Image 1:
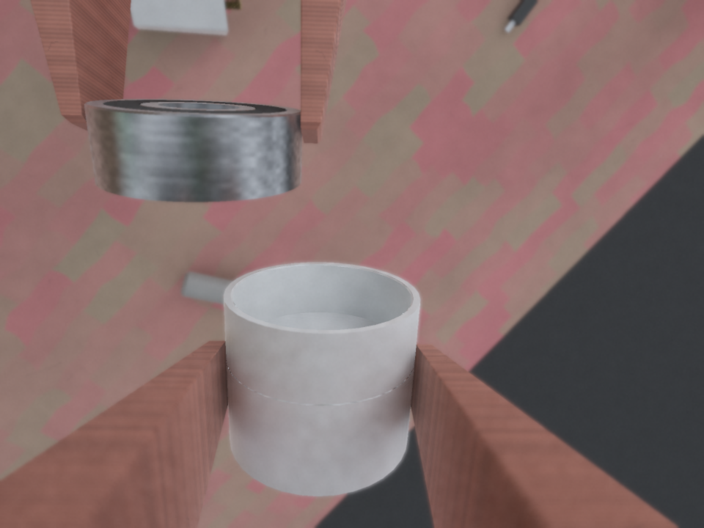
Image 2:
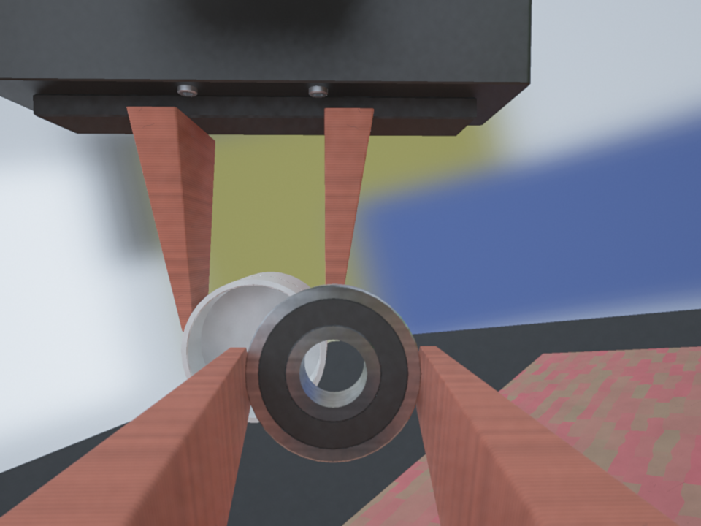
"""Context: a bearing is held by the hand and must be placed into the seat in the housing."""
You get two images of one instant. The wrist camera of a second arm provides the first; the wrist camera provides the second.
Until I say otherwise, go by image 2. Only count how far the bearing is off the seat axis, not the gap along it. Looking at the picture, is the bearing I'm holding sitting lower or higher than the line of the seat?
higher

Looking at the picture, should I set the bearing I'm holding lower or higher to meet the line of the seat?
lower

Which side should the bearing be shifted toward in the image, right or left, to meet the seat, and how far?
Left, 21.6 mm

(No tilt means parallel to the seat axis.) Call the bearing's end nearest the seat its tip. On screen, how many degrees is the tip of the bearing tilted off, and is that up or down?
4°, down

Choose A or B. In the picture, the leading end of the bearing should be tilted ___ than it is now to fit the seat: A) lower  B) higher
B
